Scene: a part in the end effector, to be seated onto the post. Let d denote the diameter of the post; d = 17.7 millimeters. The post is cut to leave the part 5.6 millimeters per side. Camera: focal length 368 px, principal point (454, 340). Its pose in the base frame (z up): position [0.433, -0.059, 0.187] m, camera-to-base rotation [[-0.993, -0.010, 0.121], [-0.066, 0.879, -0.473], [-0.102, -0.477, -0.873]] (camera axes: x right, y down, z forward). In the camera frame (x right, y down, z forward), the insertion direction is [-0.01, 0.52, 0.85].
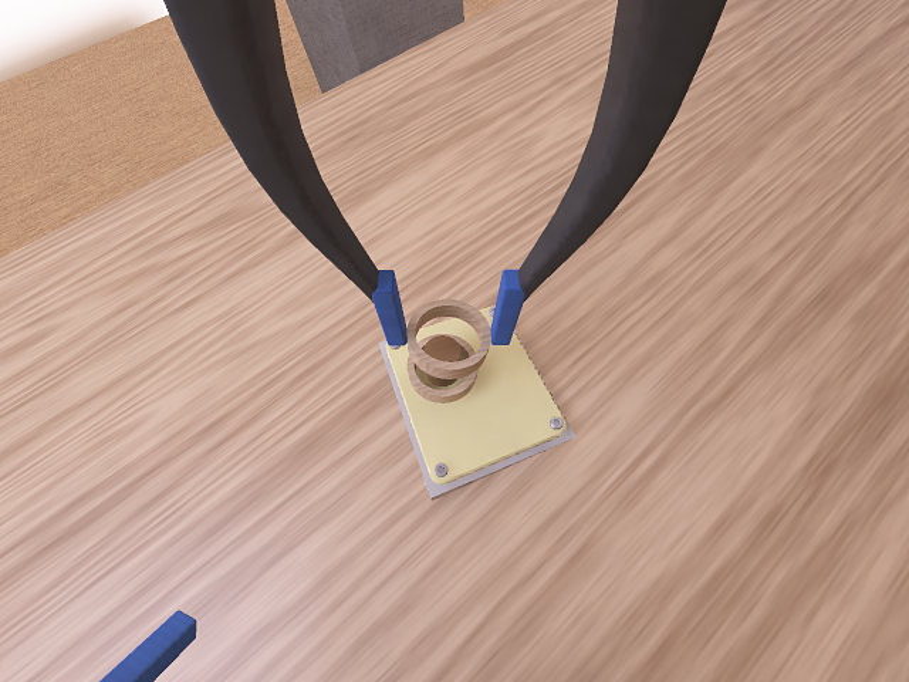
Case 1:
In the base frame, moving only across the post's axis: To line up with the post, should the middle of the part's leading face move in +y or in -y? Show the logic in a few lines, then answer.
Move right ≈ -2.7 mm, along [-0.99, -0.10, -0.11]
Move away from the camera ≈ 2.9 mm, along [0.10, -0.99, -0.04]
y: -2.7 × -0.1 + 2.9 × -0.99 = -2.6 mm
Answer: -y
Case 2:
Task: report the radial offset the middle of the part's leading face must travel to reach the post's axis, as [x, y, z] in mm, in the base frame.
[3.0, -2.6, 0.2]
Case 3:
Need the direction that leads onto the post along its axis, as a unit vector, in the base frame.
[0.11, 0.05, -0.99]
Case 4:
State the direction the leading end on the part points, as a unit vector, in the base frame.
[0.19, 0.08, -0.98]
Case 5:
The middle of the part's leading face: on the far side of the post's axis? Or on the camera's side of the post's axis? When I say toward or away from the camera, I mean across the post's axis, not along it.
camera's side
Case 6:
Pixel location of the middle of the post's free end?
(442, 351)
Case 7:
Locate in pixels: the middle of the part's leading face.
(448, 343)
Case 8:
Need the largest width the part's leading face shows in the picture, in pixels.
81
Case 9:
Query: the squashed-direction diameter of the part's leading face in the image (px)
68
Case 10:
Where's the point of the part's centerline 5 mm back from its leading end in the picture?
(448, 336)
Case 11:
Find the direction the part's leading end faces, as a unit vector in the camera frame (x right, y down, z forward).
[-0.09, 0.54, 0.84]
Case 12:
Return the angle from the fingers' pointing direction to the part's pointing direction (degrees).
8
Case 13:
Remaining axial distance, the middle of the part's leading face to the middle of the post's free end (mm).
12.2 mm
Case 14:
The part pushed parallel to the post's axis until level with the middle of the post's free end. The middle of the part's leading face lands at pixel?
(448, 356)
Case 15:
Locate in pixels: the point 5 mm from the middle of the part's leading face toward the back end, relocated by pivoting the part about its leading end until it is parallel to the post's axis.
(447, 337)
